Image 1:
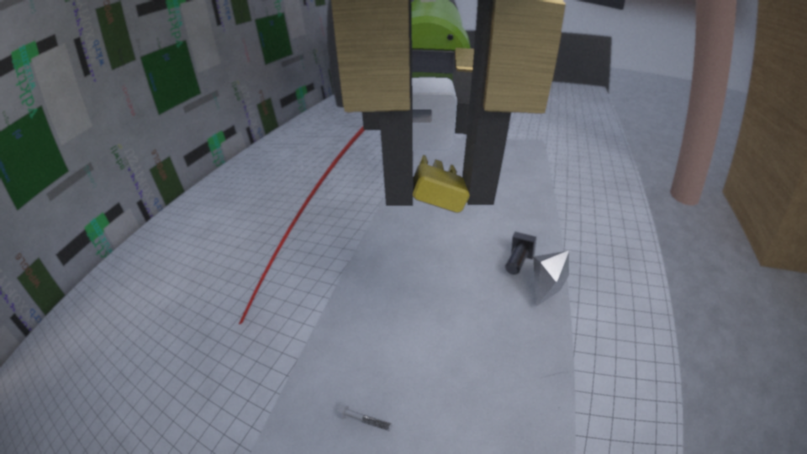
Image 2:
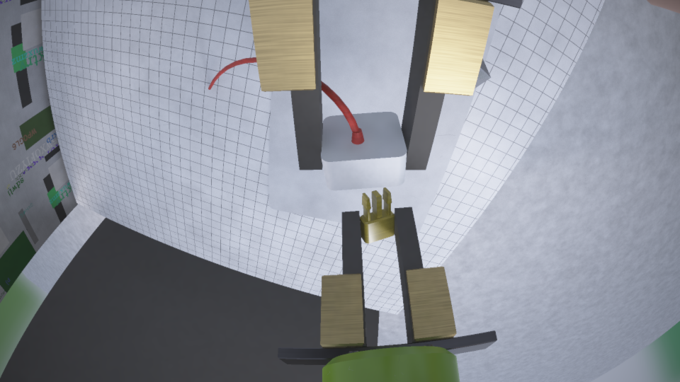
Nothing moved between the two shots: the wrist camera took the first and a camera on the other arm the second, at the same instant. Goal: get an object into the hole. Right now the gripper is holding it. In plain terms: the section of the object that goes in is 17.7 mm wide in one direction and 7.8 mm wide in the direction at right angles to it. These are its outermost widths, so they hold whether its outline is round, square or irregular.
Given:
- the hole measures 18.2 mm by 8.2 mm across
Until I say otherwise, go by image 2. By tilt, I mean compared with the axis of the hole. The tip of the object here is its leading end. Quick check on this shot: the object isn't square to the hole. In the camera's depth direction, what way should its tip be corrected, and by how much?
Toward the camera, 18°
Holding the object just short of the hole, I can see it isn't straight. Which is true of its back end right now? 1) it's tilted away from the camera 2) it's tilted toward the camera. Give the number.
2
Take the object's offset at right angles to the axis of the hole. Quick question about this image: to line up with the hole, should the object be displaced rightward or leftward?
It should be displaced leftward.
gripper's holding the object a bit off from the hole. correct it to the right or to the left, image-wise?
to the left
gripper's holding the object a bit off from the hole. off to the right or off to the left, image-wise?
to the right
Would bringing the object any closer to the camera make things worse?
No
